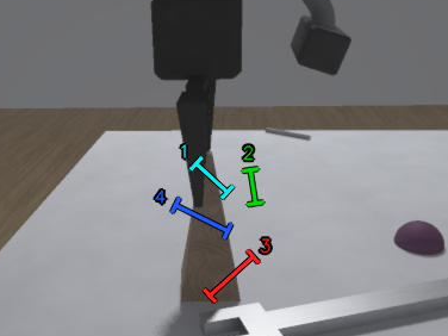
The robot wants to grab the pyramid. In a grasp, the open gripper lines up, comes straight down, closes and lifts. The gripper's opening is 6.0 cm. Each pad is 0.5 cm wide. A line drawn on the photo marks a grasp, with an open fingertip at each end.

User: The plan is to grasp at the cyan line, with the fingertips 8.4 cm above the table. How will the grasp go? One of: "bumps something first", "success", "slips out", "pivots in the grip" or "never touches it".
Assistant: success
